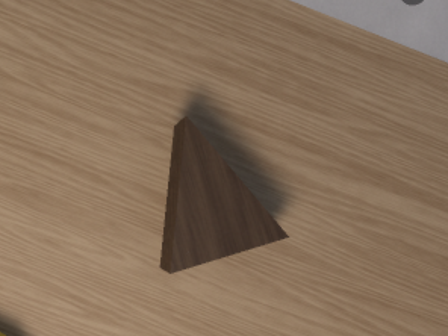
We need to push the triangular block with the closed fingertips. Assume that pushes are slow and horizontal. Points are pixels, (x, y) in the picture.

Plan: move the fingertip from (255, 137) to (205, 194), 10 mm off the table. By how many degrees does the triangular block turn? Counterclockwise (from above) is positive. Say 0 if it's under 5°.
31
